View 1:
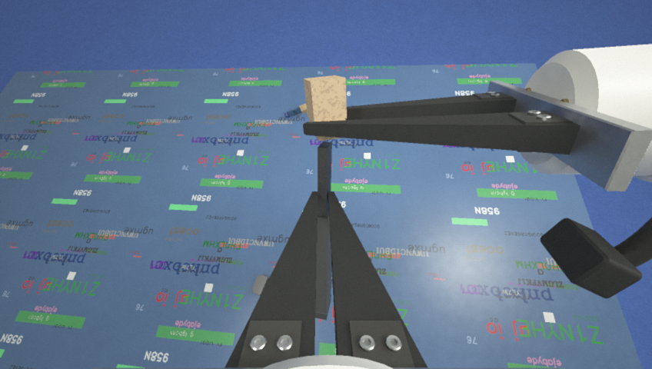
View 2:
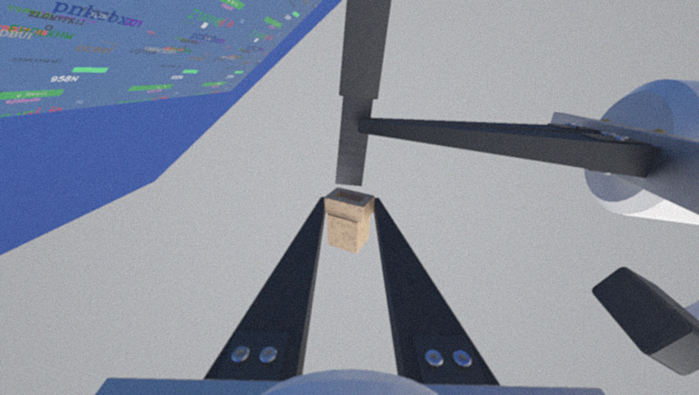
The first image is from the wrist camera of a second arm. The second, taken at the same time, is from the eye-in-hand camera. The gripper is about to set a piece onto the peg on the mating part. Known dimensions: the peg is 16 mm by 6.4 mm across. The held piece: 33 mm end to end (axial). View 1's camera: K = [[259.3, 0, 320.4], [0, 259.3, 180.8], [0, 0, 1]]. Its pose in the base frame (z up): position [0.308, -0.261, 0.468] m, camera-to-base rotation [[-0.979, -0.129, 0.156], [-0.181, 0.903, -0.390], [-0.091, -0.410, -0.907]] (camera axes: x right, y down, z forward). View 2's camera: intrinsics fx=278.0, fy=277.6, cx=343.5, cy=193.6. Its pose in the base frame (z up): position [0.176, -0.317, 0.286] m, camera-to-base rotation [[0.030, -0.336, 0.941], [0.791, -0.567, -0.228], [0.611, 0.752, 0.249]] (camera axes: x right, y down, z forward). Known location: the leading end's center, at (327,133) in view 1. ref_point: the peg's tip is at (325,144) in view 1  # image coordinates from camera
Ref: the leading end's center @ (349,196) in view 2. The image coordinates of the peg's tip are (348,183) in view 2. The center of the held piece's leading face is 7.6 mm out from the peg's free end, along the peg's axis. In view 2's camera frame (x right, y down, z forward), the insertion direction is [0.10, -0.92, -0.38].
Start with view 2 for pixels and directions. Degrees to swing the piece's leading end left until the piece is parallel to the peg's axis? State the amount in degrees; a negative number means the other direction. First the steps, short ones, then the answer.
Leading end at (349,196)
30 mm back along its center line: (348,237)
If it were straight, that would be at (344,238)
The difference has a component of 4.0 px right
At about 1.54 px/mm, that's 4.0 / 1.54 = 2.6 mm
Its rear end leans asin(2.6 / 30) = 5° that way, so its leading end points left
Answer: -5

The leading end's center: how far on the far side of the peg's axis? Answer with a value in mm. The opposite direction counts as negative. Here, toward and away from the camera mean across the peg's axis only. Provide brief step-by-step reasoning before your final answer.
View 2: leading end at (349,196), peg at (348,183)
View 1: leading end at (327,133), peg at (325,144)
Let g be the gap along the axis, d the offset away from view 2's camera, and s the offset to the right in view 2
s ≈ 1.5 mm
In view 2 it looks 7.7 mm out along the axis: 0.94 g - 0.35 d = 7.7
In view 1 it looks 1.3 mm across the axis (right is positive): -0.99 d - 0.15 s = 1.3
Solving: g = 7.6 mm, d = -1.5 mm
Answer: -1.5

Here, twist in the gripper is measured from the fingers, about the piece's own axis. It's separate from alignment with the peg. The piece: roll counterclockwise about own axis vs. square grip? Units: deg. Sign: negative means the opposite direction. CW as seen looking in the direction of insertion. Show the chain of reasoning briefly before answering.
Across its leading end, its midline runs from (330,191) to (369,201)
Square in the fingers, that would run from (327,195) to (371,196)
So it's rolled about 27° counterclockwise
Answer: 27

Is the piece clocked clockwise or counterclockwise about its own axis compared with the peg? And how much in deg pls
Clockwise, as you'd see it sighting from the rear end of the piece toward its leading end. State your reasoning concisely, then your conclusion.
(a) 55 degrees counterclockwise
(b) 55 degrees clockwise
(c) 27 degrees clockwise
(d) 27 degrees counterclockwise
Across its leading end, its midline runs from (330,191) to (369,201)
Matched to the peg, that would run from (327,195) to (371,196)
So it's rolled about 27° counterclockwise
Answer: d

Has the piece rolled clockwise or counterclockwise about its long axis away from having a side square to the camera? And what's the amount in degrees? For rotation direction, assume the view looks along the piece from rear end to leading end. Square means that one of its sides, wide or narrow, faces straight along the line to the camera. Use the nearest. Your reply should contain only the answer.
Counterclockwise, 26 degrees

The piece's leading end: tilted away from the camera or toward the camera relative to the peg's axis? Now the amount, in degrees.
Toward, 4 degrees

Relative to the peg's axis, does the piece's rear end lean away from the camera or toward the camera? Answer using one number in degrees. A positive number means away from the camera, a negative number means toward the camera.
4
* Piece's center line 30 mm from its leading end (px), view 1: (323,83)
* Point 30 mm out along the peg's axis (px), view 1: (325,96)
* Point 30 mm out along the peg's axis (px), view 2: (343,226)
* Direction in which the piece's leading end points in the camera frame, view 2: [0.01, -0.89, -0.45]
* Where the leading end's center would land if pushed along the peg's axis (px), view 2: (350,184)
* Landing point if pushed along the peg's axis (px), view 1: (327,145)
